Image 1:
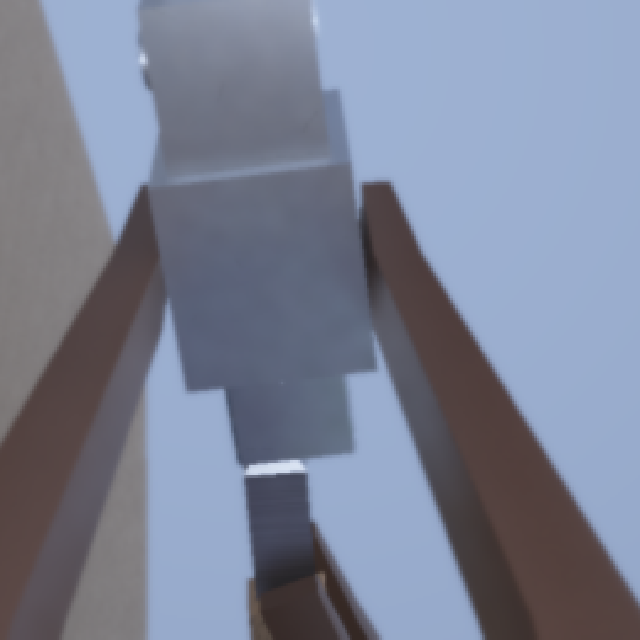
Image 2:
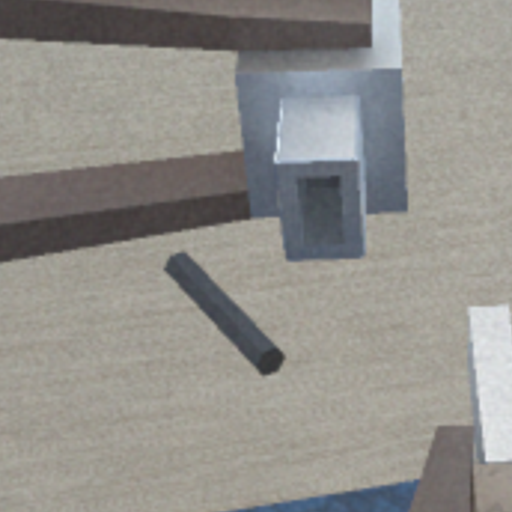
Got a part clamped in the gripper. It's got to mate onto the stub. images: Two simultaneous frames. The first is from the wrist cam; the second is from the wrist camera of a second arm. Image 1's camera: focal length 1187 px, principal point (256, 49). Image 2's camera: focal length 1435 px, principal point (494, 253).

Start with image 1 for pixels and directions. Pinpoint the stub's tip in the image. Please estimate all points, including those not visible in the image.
(274, 456)

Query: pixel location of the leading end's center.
(296, 434)

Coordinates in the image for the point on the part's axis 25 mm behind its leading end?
(274, 294)

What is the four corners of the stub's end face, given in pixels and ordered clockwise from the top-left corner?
(249, 453), (297, 449), (298, 459), (250, 463)

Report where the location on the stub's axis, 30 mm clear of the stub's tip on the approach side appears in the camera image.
(260, 313)

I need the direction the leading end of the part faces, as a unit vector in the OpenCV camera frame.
[0.14, 0.93, 0.34]

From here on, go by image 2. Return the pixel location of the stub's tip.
(487, 330)

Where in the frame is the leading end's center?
(321, 211)

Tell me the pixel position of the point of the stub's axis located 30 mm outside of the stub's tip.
(471, 201)

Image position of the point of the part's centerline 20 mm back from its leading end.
(324, 142)

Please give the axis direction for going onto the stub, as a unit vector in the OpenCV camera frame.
[0.08, 0.62, -0.78]

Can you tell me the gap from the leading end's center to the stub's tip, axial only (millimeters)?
22.7

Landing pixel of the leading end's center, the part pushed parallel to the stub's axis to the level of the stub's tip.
(319, 312)

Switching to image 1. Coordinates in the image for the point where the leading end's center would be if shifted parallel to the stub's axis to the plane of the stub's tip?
(306, 550)

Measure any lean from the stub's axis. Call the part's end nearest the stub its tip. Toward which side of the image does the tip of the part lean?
Right

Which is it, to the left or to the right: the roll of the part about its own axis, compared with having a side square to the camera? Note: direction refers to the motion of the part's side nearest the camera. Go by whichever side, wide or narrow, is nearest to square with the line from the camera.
Left

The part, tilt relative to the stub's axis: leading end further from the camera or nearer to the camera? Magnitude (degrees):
1° nearer

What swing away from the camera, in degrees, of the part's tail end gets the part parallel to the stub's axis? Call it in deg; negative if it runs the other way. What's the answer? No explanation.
-1

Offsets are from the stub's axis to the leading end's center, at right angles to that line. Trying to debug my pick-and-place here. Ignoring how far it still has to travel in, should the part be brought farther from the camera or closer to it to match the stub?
Farther

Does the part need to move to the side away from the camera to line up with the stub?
Yes

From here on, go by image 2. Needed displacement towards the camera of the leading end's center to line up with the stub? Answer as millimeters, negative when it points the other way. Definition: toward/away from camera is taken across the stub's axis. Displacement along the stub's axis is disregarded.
-5.1

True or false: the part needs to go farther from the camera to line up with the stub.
True
